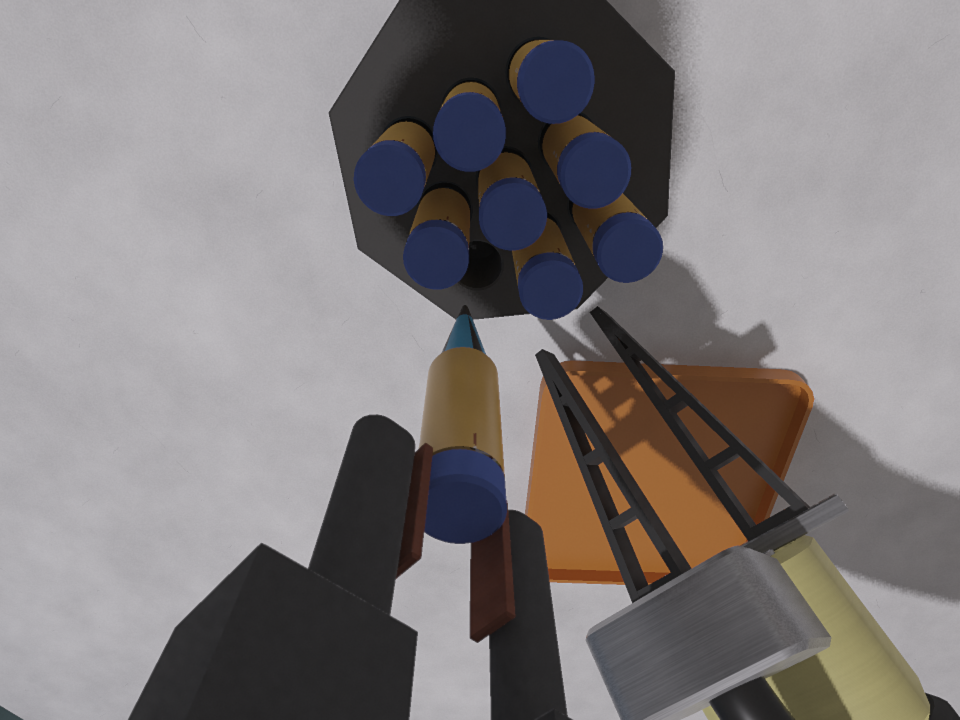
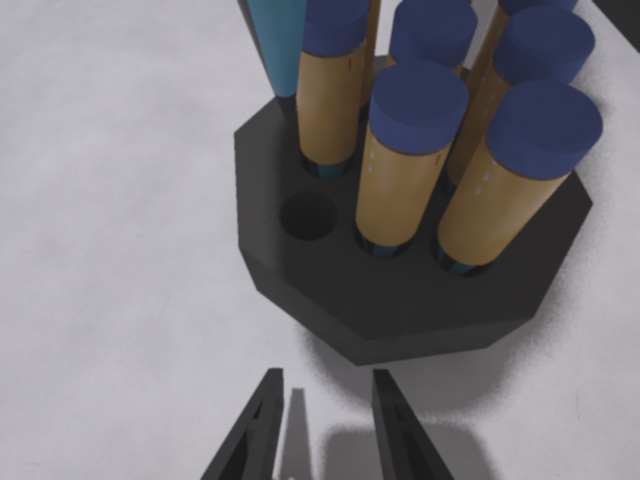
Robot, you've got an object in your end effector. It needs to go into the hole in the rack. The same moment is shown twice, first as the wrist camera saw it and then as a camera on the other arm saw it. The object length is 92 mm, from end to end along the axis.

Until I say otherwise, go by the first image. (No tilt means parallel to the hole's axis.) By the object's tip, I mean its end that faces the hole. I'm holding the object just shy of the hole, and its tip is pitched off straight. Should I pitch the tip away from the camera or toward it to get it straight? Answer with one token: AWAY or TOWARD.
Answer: AWAY
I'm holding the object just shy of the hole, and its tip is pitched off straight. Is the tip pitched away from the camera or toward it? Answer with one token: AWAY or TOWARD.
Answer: TOWARD
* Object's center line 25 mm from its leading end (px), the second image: (276, 27)
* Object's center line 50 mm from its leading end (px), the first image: (462, 392)
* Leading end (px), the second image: (289, 122)
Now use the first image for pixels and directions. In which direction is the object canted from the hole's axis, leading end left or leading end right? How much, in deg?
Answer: Left, 0.3 degrees
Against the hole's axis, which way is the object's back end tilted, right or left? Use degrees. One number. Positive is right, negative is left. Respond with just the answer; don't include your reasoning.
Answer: 0.3
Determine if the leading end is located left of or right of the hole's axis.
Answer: Left
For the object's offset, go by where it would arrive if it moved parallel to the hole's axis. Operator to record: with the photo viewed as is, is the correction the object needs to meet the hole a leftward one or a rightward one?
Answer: Rightward
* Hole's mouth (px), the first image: (477, 265)
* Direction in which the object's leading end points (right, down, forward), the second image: [0.03, 0.45, 0.89]
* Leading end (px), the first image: (465, 307)
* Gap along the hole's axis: 38.8 mm
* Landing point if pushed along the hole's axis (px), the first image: (466, 267)
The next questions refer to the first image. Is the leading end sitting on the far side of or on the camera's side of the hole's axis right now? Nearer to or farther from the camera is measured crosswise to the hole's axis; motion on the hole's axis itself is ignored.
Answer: Far side
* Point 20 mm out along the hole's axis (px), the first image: (477, 284)
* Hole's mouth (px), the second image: (309, 213)
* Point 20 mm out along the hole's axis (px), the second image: (306, 176)
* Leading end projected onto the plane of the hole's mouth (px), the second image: (299, 207)
